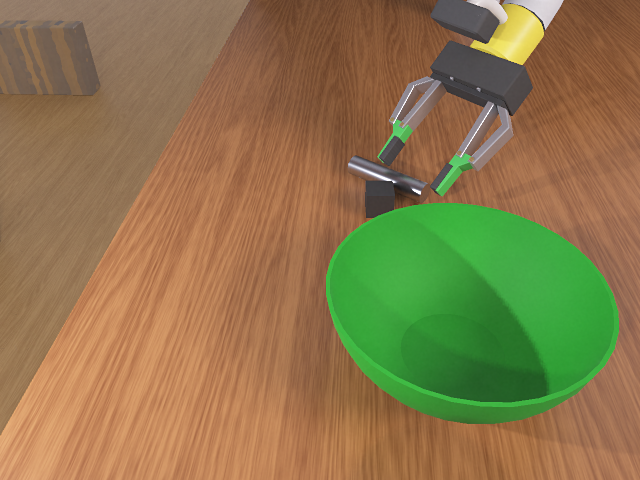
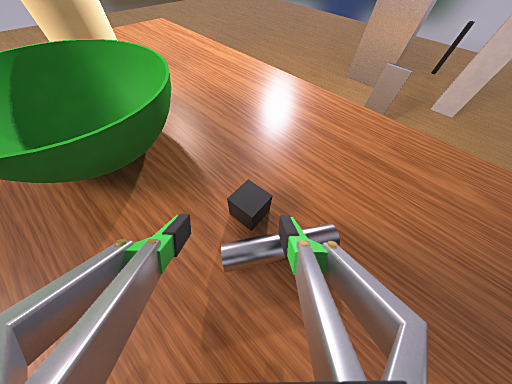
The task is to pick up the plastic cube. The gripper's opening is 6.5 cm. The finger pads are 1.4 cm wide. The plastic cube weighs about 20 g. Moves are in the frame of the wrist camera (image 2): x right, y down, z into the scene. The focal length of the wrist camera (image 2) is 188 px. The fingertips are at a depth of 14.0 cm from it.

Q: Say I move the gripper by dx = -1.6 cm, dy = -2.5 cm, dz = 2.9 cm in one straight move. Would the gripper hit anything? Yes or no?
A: Yes
